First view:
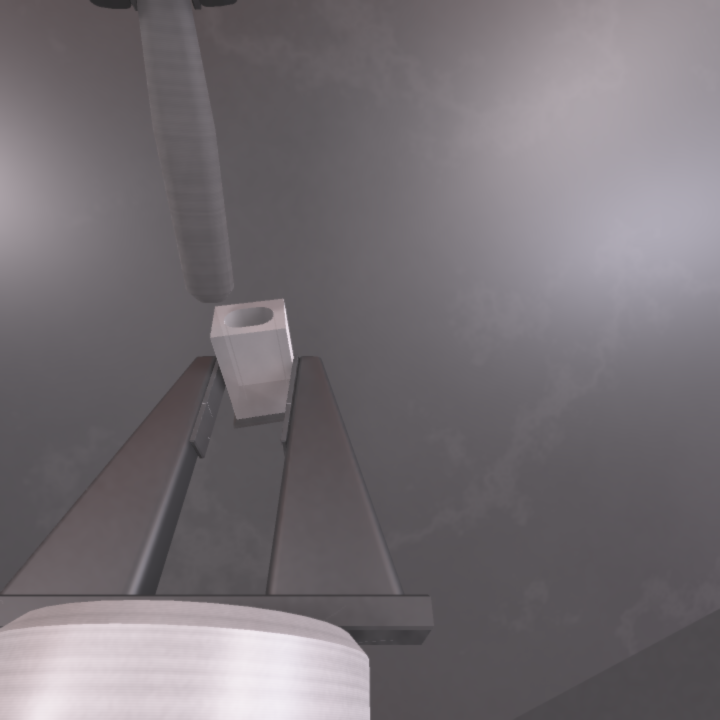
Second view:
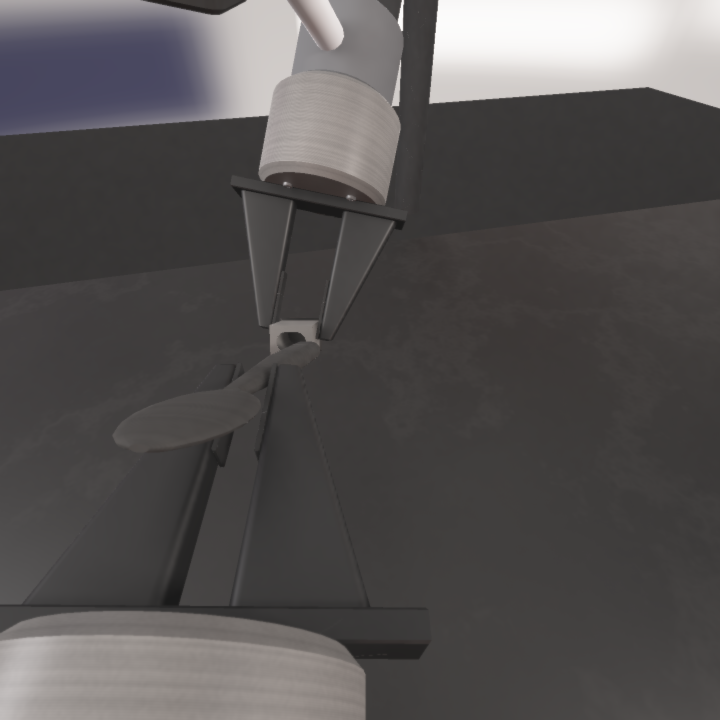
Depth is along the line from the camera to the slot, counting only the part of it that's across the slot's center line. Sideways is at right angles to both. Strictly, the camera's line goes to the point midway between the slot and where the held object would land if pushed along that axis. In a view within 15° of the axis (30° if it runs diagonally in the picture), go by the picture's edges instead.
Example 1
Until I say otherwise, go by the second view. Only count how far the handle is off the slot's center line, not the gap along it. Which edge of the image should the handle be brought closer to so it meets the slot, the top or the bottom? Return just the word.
top
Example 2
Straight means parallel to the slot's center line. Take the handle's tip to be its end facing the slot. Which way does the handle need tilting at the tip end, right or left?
Left
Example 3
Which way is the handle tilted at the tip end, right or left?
Right
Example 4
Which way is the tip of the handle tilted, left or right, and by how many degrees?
Right, 6.5 degrees
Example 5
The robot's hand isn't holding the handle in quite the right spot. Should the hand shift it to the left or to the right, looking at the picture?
It should shift it to the left.
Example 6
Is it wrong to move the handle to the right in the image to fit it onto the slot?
Yes
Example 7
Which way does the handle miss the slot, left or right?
right
